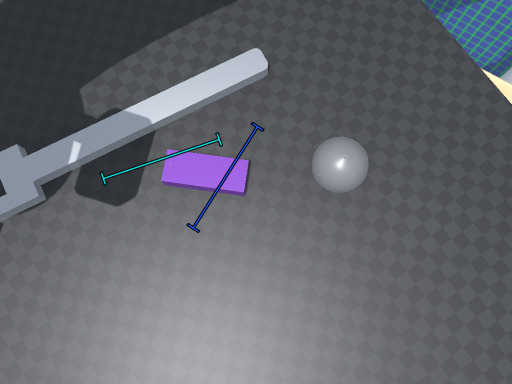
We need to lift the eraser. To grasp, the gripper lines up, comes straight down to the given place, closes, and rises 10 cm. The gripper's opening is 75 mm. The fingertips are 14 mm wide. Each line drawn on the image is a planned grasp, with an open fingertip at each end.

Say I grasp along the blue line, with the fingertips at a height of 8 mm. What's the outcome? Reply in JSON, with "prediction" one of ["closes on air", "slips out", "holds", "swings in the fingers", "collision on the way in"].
{"prediction": "holds"}
